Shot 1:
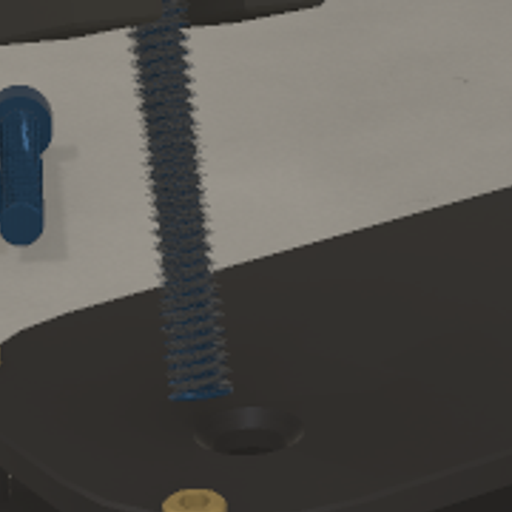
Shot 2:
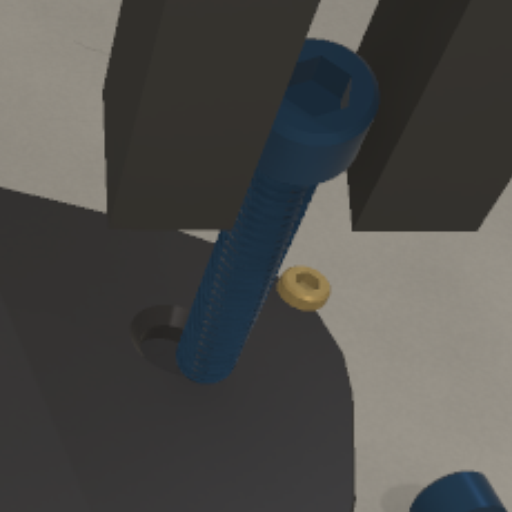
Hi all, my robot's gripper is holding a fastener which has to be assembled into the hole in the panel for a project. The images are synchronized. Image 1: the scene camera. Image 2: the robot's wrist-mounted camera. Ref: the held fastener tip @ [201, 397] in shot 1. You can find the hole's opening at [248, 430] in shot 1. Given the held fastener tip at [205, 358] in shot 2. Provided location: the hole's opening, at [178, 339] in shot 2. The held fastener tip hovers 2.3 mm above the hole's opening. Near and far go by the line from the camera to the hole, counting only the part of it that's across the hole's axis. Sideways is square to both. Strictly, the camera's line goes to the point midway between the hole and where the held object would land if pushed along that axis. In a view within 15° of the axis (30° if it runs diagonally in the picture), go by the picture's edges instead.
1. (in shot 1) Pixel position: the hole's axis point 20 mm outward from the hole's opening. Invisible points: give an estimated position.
[240, 216]
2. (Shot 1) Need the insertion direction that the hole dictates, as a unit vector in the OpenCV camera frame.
[0.08, 0.85, 0.53]
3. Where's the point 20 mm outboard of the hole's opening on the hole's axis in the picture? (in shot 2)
[249, 179]
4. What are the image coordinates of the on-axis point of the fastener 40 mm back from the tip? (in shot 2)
[310, 104]
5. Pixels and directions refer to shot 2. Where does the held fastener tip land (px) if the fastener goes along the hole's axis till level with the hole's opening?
[197, 375]
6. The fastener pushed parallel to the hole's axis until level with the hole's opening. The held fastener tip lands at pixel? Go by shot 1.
[202, 420]
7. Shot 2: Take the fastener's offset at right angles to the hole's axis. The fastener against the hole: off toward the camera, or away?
toward the camera
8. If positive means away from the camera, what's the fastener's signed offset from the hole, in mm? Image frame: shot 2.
-3.7 mm
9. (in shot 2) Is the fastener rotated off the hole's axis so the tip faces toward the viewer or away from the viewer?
Away
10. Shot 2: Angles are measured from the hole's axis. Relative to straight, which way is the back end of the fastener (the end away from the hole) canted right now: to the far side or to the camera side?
Camera side
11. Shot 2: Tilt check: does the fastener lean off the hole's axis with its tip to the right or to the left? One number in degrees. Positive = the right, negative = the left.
1.7
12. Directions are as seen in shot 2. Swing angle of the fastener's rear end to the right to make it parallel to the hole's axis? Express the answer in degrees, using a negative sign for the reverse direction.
1.7
